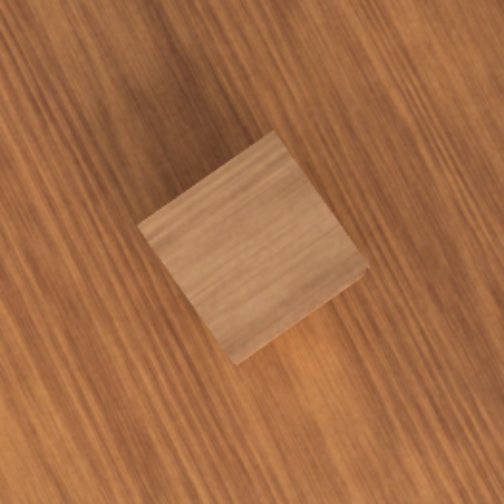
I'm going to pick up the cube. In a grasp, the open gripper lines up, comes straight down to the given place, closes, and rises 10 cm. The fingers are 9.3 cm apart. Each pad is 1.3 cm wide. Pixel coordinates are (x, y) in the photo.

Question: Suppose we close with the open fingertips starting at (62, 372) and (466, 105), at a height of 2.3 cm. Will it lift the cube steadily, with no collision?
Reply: Yes
